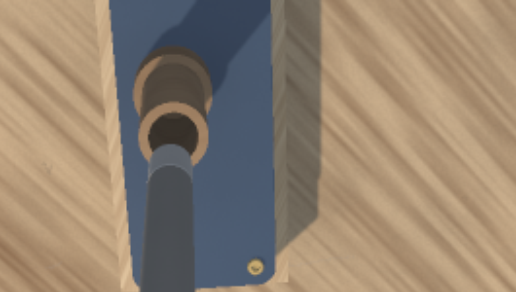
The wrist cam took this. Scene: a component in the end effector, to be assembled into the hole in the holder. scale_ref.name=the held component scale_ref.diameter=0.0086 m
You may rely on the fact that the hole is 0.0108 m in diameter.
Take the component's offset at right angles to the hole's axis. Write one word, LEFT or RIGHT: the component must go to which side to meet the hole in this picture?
RIGHT
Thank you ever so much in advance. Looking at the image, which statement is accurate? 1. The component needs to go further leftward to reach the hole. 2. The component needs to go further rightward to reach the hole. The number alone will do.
2
